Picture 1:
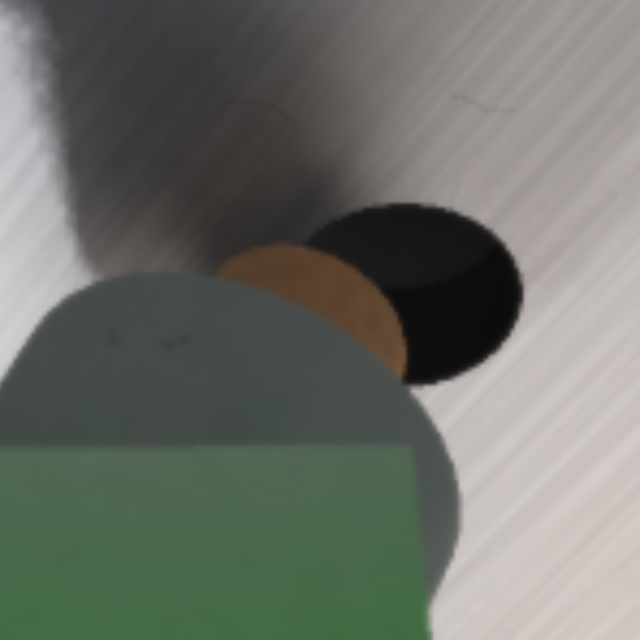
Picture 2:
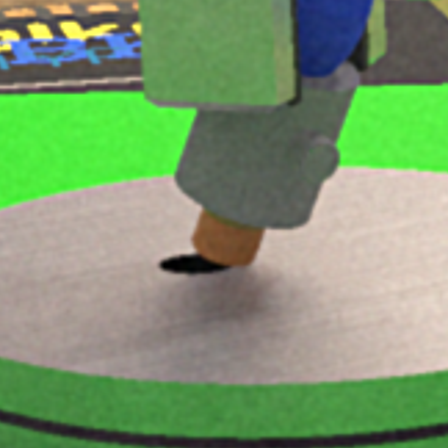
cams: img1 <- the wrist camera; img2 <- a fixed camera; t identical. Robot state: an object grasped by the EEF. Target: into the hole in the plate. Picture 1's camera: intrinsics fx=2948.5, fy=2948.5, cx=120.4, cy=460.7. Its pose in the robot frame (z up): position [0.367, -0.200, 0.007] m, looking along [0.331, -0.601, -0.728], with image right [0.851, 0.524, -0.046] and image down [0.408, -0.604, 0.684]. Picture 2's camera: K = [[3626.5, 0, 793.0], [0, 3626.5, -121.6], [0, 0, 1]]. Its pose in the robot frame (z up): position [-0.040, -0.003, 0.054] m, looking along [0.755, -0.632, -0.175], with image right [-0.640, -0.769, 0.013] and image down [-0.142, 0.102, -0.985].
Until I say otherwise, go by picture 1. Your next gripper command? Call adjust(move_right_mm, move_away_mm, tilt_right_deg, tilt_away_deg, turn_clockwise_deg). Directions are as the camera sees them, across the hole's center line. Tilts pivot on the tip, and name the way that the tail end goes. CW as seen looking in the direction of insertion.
adjust(4.4, 0.5, 20, -1, 0)
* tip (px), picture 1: [307, 325]
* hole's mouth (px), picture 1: [401, 298]
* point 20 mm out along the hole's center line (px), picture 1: [412, 602]
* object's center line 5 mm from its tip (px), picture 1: [269, 394]
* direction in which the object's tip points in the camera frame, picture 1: [0.39, -0.66, 0.65]
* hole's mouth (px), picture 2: [196, 263]
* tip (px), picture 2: [222, 251]
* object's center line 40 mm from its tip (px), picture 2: [307, 12]
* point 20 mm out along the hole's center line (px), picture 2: [194, 134]
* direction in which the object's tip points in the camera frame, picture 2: [-0.35, 0.91, 0.24]
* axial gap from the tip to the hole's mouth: 2.4 mm
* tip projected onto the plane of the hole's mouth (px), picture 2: [222, 267]
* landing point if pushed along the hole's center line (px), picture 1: [307, 292]
